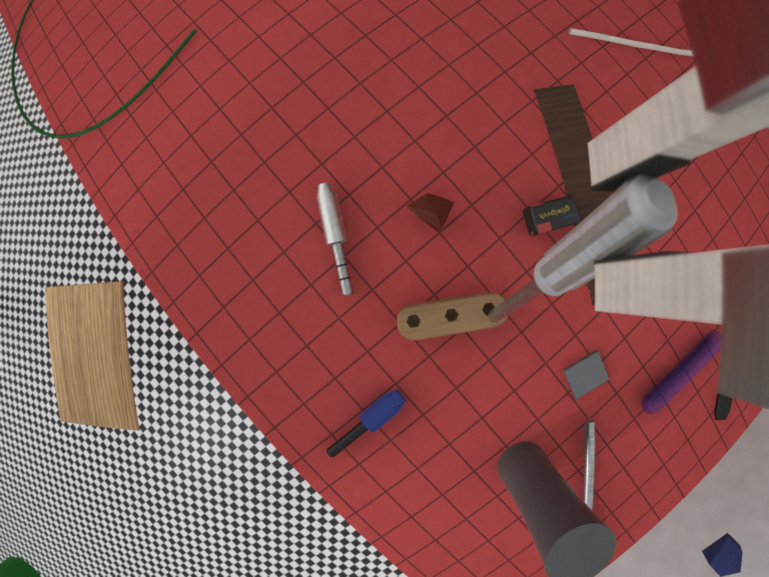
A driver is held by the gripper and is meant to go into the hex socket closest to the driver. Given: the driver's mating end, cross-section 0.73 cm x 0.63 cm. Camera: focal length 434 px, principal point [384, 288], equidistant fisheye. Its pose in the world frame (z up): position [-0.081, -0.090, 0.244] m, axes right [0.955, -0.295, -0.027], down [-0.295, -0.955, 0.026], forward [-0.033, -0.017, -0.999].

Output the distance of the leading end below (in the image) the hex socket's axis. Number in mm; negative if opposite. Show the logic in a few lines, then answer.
Leading end at [493, 316], hex socket at [489, 309]
Gap along the axis ≈ 4.7 mm
Pushed straight in, it lands at [491, 315]
Its miss has a component of 6.6 px toward the bottom of the picture
Scale that way ≈ 1.84 px/mm
Offset = 6.6 / 1.84 = 3.6 mm
So: 3.6
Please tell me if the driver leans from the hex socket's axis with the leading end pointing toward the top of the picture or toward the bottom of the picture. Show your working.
Leading end at [493, 316]
50 mm back along its center line: [529, 292]
If it were straight, that would be at [519, 327]
The difference has a component of 34.3 px toward the top of the picture
At about 2.37 px/mm, that's 34.3 / 2.37 = 14.5 mm
Its back end leans asin(14.5 / 50) = 17° that way, so its leading end points toward the bottom of the picture
So: Down
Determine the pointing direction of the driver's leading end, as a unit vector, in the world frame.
[-0.18, -0.25, -0.95]
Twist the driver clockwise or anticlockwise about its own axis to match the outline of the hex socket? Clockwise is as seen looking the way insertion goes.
Anticlockwise
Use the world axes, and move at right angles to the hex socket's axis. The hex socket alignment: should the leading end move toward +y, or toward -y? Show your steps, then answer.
Move to the right ≈ -1.5 mm, along [0.96, -0.30, 0.00]
Move toward the bottom of the picture ≈ -3.6 mm, along [-0.30, -0.96, 0.00]
y: -1.5 × -0.3 + -3.6 × -0.96 = 3.9 mm
So: +y
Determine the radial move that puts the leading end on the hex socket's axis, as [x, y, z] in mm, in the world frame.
[-0.3, 3.9, 0.0]
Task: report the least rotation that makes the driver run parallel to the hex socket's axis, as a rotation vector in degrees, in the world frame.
[14, -10, 0]
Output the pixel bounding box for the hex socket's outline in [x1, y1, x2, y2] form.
[482, 302, 495, 315]
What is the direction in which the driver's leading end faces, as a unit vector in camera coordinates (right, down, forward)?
[-0.07, 0.26, 0.96]
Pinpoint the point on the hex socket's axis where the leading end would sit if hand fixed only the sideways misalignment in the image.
[490, 309]
